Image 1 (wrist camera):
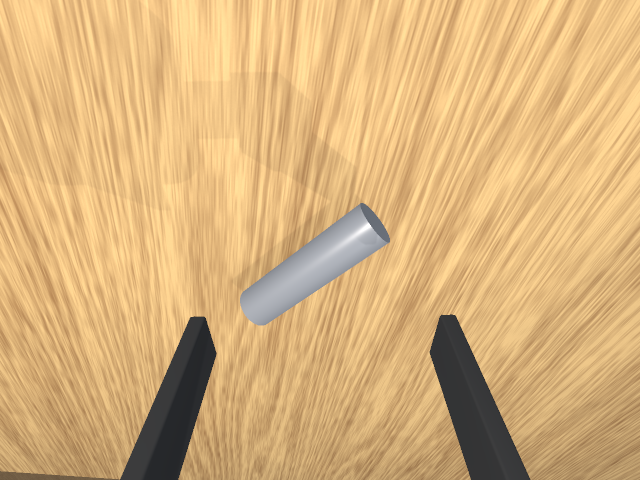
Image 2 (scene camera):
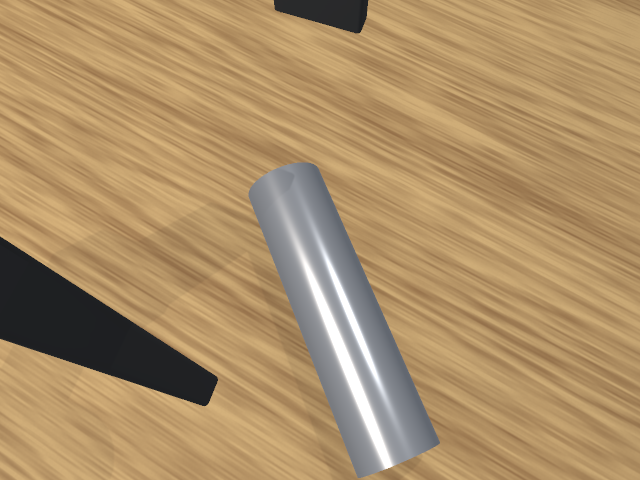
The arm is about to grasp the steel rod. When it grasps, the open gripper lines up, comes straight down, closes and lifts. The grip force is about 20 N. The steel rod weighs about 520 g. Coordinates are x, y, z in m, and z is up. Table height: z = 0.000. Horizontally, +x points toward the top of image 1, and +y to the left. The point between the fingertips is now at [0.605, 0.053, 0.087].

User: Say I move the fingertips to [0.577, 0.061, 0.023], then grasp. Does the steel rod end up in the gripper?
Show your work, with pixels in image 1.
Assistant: Open fingertips: [237, 280] and [383, 278]
Their height above the table: 0.023 m
Way in: clear.
The fingers overlap it by 0.006 m from their tips.
They meet a corner or a slope.
That's too steep for friction to hold.
Answer: No

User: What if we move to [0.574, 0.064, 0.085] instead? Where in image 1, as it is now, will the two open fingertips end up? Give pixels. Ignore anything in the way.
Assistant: [204, 372] and [396, 371]

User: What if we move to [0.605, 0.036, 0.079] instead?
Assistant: [257, 318] and [467, 316]

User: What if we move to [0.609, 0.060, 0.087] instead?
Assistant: [193, 327] and [417, 325]
